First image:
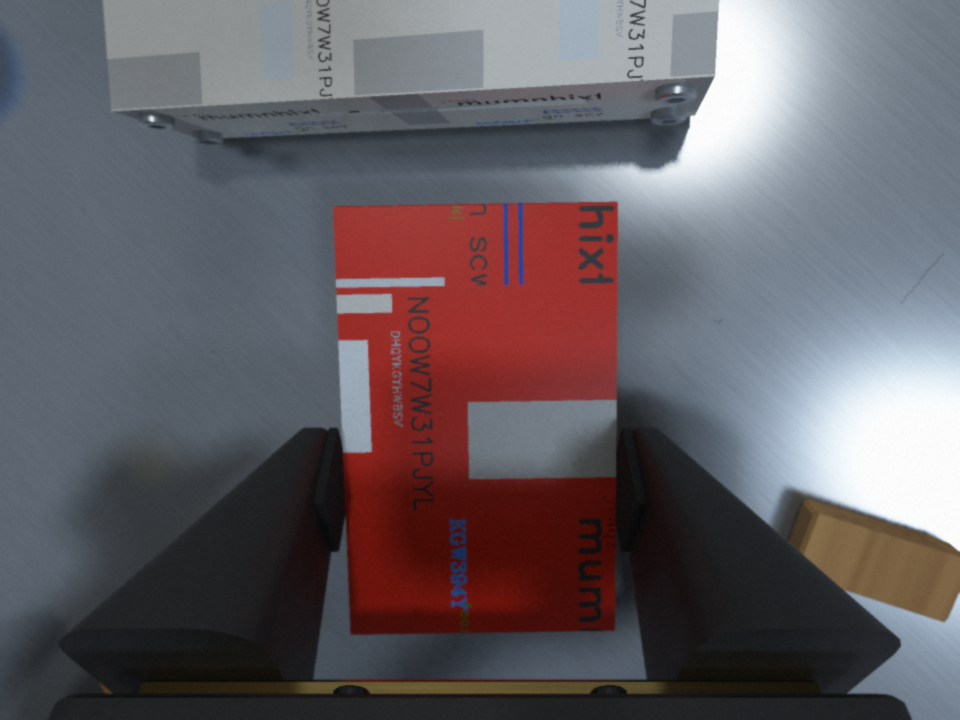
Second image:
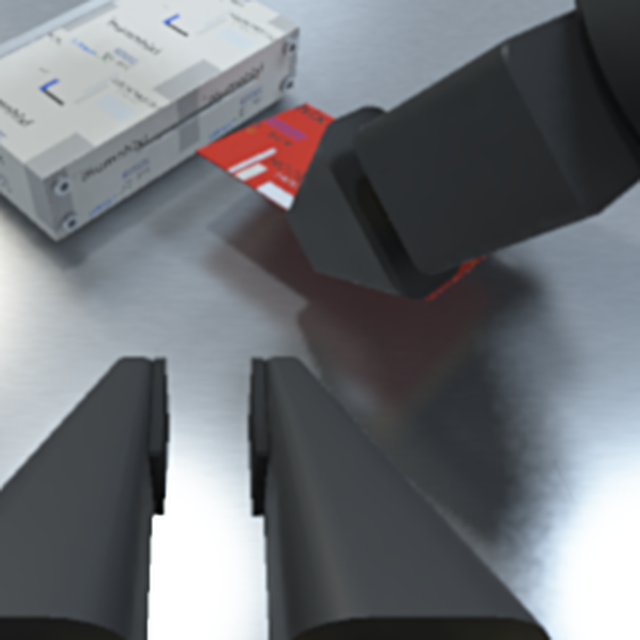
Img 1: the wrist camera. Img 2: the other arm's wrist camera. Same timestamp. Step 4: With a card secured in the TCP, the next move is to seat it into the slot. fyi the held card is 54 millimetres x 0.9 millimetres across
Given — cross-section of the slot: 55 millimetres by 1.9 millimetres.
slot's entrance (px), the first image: (437, 109)
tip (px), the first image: (475, 204)
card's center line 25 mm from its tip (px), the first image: (477, 335)
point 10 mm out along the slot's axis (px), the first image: (437, 163)
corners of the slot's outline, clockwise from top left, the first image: (303, 114), (581, 100), (582, 102), (308, 117)
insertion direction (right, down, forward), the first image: [0.00, -0.99, -0.14]
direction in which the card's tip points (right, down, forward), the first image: [-0.02, -0.99, -0.11]
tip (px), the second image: (253, 125)
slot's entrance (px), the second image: (199, 112)
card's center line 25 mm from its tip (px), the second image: (312, 160)
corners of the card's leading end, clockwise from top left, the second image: (198, 148), (302, 103), (302, 105), (198, 151)
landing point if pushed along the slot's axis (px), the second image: (215, 101)
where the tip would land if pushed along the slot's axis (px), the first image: (475, 106)

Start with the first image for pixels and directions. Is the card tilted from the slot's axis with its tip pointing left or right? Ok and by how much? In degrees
1° left

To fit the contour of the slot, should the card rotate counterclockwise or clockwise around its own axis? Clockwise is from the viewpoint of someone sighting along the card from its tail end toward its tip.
counterclockwise

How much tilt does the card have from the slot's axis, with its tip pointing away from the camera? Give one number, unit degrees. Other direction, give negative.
+2

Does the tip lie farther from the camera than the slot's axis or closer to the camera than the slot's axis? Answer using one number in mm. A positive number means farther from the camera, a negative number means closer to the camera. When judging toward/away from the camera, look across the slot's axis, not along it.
-2.4

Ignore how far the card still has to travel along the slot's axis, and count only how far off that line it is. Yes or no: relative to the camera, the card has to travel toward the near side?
No
